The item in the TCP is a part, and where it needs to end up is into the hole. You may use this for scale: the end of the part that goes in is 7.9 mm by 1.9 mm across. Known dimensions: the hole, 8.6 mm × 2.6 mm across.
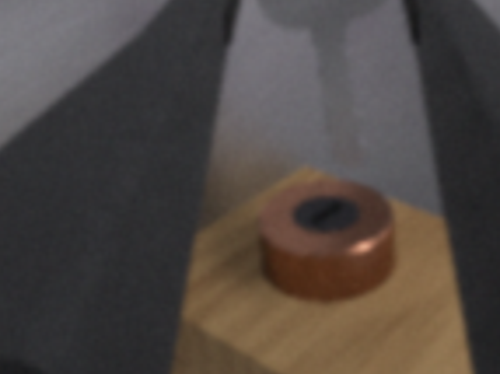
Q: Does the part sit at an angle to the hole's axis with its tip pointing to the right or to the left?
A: right
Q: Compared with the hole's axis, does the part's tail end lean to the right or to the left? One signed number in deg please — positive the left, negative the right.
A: 5
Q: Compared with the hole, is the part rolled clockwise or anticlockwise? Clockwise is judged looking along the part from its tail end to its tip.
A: clockwise
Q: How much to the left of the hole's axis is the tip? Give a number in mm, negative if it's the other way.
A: -6
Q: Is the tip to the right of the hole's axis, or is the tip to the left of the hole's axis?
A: right
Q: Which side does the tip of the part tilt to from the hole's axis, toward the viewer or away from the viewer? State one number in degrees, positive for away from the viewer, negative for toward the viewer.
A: 6
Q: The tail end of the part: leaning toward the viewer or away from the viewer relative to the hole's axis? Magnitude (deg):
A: 6° toward
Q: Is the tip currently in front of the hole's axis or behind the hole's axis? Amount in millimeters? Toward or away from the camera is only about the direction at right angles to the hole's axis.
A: 1 mm behind
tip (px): (353,164)
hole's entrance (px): (326,213)
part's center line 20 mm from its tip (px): (340,76)
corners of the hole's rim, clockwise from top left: (306,221), (334,202), (344,206), (317,225)
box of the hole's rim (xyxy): [306, 202, 344, 225]
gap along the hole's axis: 10 mm
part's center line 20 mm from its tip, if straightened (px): (349,70)
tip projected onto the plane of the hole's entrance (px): (355,208)
